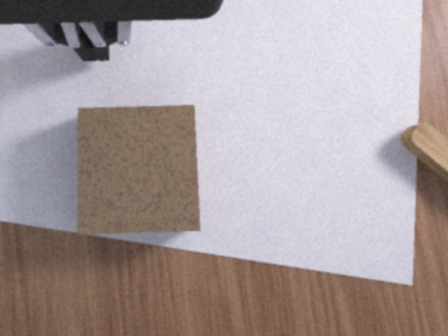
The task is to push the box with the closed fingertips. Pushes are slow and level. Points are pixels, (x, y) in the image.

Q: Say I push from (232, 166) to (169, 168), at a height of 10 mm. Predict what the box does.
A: It slides along with almost no turn.
